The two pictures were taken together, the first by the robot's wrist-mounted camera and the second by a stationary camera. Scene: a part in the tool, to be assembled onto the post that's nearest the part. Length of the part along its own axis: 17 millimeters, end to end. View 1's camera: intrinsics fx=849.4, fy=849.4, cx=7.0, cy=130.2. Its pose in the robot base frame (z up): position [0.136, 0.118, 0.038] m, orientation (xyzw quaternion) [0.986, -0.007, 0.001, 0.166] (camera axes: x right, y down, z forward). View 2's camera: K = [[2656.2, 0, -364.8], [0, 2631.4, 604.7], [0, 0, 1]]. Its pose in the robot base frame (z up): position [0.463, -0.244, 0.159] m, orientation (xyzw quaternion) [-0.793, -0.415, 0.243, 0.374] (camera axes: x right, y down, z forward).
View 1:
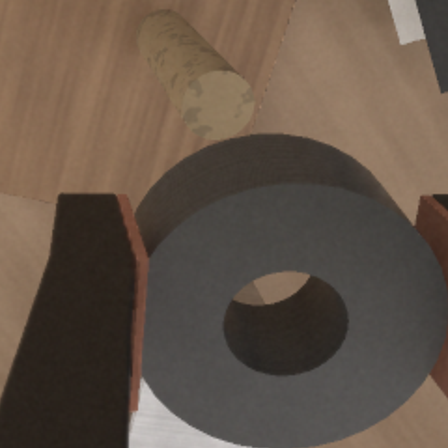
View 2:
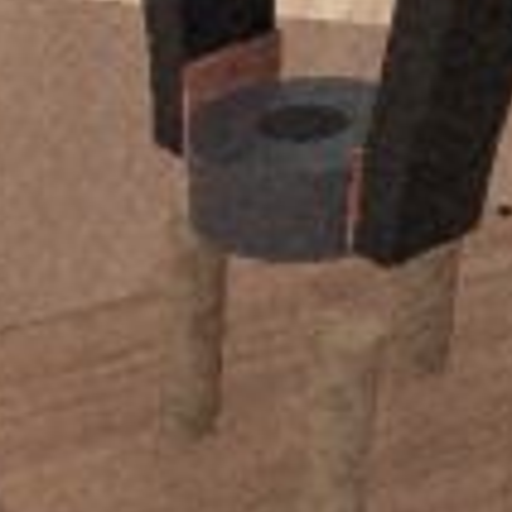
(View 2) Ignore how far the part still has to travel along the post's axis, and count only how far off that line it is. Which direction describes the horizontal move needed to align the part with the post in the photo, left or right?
Right
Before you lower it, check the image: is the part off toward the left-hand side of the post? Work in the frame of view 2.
Yes
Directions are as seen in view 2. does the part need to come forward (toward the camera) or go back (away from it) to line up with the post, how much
back, 10.4 mm
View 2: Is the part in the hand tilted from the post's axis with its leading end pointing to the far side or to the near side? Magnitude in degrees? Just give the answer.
Near side, 2°
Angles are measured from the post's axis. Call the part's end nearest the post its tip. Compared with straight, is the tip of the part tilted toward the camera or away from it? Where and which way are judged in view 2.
The tip is tilted 2° toward the camera.
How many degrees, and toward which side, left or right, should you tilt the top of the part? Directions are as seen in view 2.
5 degrees, right
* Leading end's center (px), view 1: (260, 259)
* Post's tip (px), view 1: (218, 105)
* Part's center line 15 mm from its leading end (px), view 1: (282, 316)
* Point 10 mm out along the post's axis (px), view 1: (232, 124)
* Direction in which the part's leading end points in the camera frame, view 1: [0.09, -0.35, 0.93]
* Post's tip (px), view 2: (349, 328)
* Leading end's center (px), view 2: (304, 212)
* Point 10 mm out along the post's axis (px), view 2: (354, 281)
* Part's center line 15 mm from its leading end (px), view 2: (303, 133)
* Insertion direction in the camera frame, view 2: [0.08, 0.79, 0.60]
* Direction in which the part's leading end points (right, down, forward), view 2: [0.15, 0.82, 0.55]
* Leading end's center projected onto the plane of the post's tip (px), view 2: (292, 354)
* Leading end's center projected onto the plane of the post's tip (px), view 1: (213, 181)
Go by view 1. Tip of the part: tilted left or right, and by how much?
Right by 5°
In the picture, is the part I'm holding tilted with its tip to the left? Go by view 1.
No
